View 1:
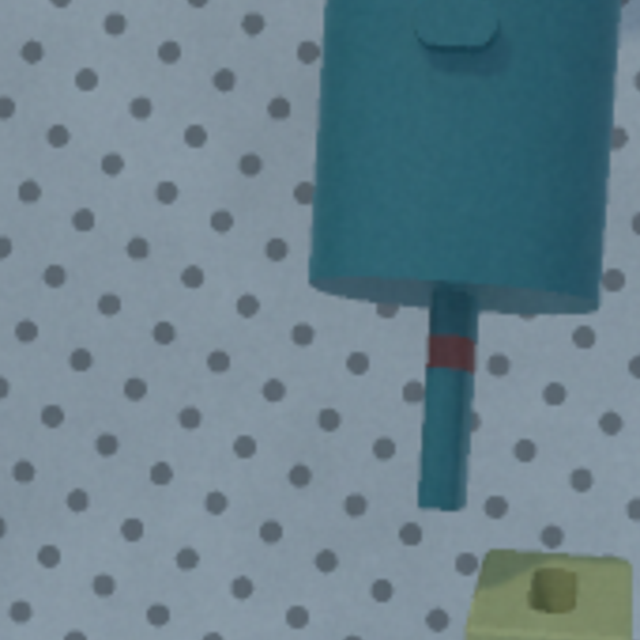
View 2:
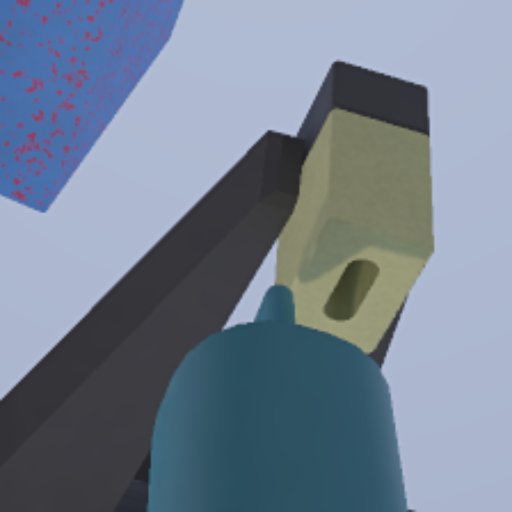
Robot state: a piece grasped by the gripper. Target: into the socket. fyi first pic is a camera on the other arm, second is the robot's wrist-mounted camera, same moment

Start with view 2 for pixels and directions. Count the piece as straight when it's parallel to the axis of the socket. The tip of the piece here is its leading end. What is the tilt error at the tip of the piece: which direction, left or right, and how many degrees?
Left, 5°
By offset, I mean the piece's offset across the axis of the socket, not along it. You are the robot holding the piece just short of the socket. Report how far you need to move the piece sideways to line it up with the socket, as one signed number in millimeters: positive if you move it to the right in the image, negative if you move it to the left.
+8.1 mm
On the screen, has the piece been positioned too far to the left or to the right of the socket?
It has been positioned too far to the left.
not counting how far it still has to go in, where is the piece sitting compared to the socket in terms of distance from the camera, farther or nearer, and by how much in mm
nearer, 1.7 mm
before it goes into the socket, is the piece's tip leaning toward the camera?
no
